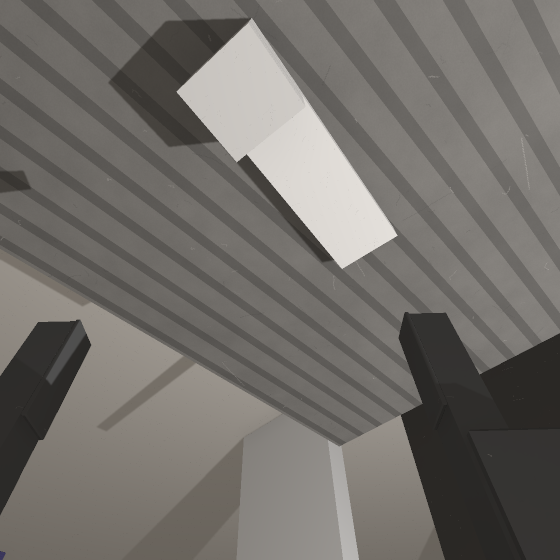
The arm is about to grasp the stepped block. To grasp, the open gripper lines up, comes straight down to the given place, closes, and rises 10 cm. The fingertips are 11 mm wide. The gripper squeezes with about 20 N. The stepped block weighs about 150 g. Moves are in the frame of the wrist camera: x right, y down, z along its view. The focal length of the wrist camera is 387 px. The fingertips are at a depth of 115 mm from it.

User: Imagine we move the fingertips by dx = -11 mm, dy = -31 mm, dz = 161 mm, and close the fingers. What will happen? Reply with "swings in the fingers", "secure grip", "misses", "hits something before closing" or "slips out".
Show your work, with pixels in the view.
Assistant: Open fingertips: (184, 257) and (315, 254)
Their height above the table: 24 mm
Way in: clear.
Between the pads: nothing. They close 69 mm to the side of it.
Answer: misses

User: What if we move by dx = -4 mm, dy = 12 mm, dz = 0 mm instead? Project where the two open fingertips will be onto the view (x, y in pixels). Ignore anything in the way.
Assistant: (71, 373) and (386, 365)

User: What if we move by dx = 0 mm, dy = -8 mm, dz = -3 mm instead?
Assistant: (81, 304) and (404, 297)

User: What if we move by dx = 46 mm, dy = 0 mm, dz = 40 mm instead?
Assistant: (253, 318) and (485, 313)

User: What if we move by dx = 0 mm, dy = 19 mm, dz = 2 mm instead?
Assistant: (89, 396) and (399, 388)
